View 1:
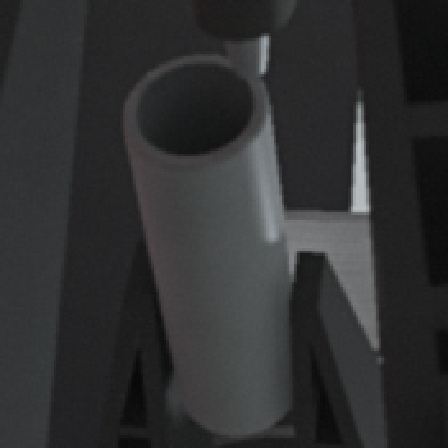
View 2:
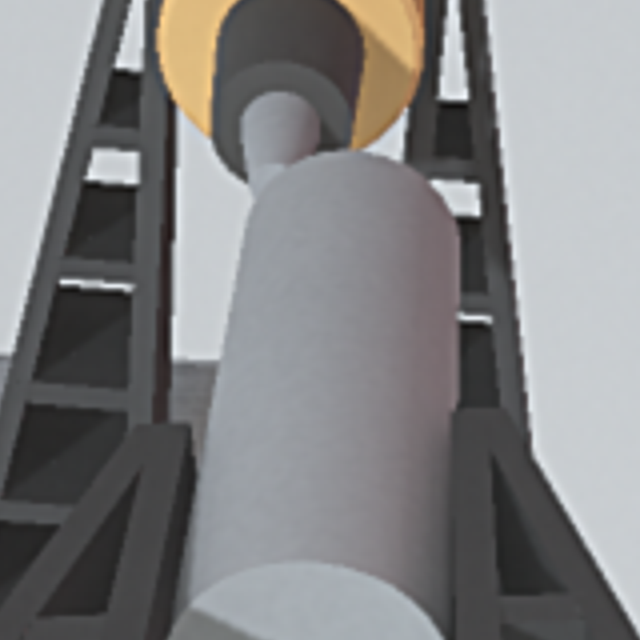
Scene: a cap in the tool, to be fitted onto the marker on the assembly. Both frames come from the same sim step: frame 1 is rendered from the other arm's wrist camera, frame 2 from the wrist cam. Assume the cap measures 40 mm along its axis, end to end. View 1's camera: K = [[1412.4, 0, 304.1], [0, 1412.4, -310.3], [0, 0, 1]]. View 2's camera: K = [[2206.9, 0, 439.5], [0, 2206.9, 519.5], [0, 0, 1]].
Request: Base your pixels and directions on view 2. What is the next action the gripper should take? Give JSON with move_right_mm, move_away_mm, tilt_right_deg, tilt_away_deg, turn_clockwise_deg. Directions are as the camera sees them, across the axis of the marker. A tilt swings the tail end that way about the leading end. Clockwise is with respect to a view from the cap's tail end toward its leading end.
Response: {"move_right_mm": -4.9, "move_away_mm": -2.4, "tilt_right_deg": 1, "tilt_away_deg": 0, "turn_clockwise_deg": 0}

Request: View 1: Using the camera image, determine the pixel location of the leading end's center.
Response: [195, 107]

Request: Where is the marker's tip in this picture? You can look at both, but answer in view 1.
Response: [249, 66]

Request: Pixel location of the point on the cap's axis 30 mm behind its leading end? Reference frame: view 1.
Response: [231, 316]

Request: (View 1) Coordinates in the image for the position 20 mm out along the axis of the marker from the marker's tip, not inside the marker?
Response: [265, 213]

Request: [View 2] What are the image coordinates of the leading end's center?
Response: [351, 246]

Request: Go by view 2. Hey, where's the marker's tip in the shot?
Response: [274, 186]

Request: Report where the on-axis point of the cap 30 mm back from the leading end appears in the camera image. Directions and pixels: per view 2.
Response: [320, 547]

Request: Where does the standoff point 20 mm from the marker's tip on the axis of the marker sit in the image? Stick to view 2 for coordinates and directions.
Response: [252, 363]

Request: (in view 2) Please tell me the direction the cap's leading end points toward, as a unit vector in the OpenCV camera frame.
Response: [0.02, -0.58, 0.81]

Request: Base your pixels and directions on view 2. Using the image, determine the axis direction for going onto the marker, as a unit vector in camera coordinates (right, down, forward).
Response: [0.00, -0.58, 0.81]

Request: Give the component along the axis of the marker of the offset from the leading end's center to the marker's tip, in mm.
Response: 2.1 mm

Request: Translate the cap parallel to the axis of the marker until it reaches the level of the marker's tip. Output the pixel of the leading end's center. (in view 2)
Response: [352, 229]

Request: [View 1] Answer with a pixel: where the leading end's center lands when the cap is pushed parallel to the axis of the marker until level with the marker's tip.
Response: [193, 91]

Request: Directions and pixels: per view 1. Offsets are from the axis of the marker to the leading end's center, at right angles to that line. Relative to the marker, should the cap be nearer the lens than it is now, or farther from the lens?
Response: Farther

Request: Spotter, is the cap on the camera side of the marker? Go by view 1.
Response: Yes

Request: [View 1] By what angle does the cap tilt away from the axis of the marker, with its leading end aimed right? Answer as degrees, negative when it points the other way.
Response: -1
